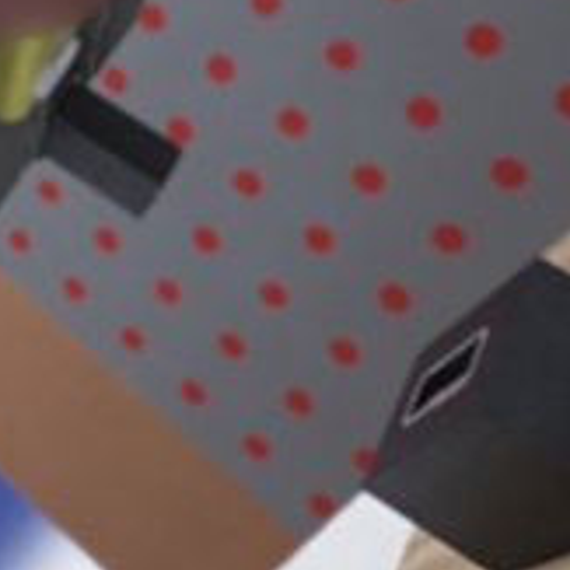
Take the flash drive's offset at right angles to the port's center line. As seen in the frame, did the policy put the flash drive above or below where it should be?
Above
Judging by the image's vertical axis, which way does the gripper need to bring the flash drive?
Down
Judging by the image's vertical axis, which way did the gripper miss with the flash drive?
Up
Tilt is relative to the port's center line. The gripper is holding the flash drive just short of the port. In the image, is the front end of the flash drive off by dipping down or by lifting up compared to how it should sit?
down
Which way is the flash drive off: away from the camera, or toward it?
toward
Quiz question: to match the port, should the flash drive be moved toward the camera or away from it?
Away from it
